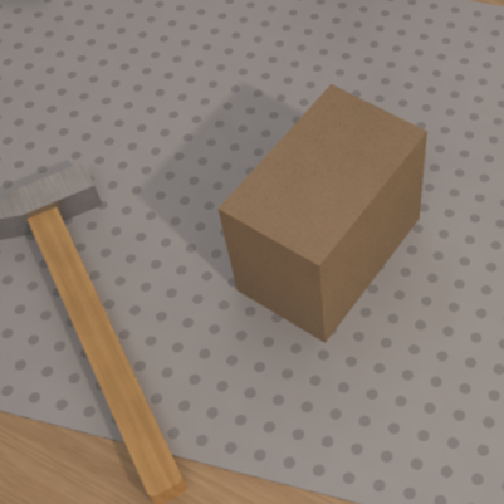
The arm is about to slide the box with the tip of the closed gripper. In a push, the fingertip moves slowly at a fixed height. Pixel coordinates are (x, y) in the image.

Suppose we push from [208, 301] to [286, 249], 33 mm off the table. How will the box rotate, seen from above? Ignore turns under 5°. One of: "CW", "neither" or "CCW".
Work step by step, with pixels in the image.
In the image, it goes mostly right.
The center of mass is at [328, 214]. Projected to the push's height, it's at [328, 222].
The push's line passes through the center of mass.
Pushing right, through the center of mass, slides it with almost no turn.
Answer: neither
